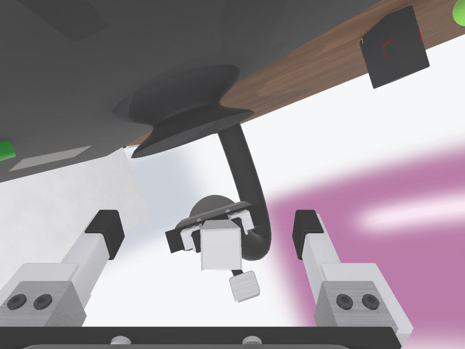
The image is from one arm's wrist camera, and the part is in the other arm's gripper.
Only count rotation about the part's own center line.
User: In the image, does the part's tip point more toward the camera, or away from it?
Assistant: Toward
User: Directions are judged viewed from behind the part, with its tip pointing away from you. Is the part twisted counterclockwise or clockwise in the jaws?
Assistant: Counterclockwise
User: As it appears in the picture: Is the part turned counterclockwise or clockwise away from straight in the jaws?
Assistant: Clockwise
